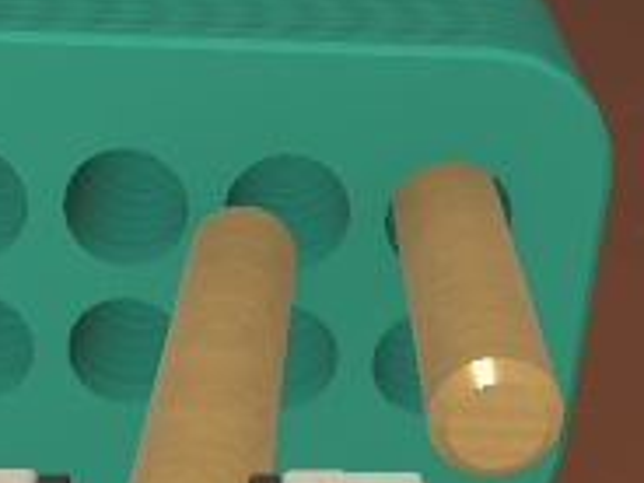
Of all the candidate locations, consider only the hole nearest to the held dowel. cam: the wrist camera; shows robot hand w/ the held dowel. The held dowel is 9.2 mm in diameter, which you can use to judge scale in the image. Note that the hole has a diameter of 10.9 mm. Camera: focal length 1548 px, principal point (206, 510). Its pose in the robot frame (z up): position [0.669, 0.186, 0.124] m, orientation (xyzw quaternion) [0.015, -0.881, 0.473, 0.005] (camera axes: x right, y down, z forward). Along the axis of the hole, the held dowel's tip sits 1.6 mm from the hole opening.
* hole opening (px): (286, 214)

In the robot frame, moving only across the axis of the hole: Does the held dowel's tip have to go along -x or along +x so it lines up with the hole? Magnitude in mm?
3.6 mm -x
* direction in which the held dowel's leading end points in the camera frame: [0.10, -0.55, 0.83]

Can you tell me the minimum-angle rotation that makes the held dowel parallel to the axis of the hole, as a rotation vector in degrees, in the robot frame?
[0, 0, 3]

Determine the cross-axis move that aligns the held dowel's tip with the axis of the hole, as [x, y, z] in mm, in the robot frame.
[-3.6, 0.1, 2.8]

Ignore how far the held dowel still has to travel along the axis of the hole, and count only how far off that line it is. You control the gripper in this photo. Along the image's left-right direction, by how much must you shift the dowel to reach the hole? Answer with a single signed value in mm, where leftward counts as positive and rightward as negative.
-3.7 mm

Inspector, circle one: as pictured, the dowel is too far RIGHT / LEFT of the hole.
Left

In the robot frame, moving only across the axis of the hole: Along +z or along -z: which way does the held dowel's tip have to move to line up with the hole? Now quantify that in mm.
2.8 mm +z

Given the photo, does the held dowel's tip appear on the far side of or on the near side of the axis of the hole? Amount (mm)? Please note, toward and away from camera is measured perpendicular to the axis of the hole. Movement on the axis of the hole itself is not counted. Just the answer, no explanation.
2.6 mm to the far side

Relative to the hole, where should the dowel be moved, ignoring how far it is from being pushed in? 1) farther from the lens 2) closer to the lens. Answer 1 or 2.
2
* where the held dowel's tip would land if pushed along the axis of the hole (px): (244, 242)

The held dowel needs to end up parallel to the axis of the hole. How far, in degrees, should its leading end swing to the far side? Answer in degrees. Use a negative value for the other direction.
0

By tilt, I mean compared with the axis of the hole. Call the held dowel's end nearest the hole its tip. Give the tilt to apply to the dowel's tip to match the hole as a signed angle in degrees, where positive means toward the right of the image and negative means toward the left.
-3°
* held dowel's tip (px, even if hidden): (243, 250)
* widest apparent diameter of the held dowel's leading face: 77 px
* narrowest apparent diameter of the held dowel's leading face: 71 px
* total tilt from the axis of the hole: 3°
